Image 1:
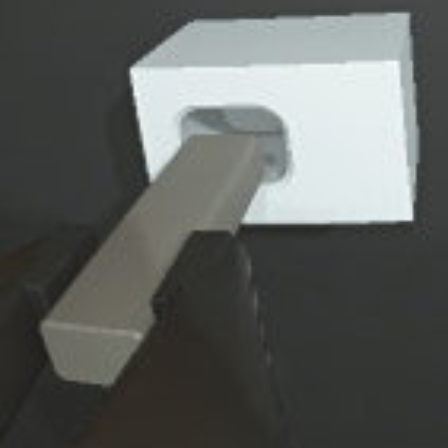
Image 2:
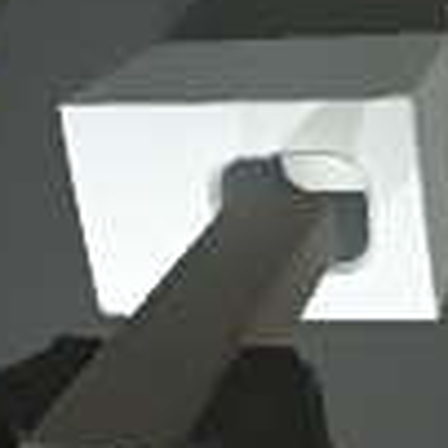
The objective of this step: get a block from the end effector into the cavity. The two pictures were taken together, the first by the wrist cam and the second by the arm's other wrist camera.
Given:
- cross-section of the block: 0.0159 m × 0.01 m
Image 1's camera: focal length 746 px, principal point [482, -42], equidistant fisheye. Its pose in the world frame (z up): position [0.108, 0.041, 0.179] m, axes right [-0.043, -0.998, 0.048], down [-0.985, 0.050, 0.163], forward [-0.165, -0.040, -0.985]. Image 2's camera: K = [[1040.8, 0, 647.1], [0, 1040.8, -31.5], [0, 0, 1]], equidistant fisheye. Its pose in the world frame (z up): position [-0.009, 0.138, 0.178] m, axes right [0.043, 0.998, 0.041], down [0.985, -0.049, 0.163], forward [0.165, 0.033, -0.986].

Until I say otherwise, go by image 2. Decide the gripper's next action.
It's lined up and straight, so guide it straight in.
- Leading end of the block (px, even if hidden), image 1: [226, 156]
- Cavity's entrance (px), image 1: [231, 150]
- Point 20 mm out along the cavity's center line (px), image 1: [202, 193]
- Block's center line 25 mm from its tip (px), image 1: [188, 214]
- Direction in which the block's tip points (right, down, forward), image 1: [-0.04, -0.16, 0.99]
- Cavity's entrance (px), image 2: [291, 214]
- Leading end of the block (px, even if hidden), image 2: [286, 221]
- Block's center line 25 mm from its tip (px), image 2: [231, 300]
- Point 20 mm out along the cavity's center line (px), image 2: [249, 272]
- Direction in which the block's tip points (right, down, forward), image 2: [-0.04, -0.16, 0.99]
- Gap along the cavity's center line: 3.1 mm
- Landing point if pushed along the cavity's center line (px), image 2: [292, 213]
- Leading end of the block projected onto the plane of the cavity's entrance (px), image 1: [230, 150]
